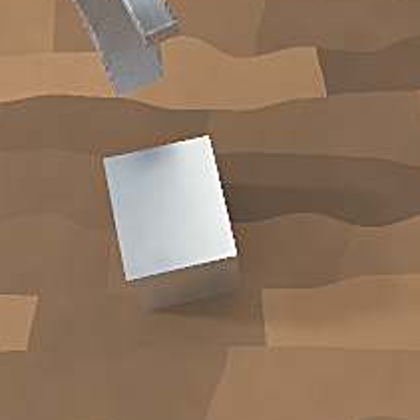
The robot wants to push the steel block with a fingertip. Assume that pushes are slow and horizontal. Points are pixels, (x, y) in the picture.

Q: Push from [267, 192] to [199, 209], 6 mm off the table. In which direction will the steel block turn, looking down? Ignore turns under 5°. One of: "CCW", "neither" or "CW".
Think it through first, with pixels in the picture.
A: In the picture, it goes mostly left.
The center of mass is at [176, 227]. Projected to the push's height, it's at [181, 241].
The push's line passes above the center of mass.
Pushing left, above the center of mass, turns it counterclockwise.
Answer: CCW
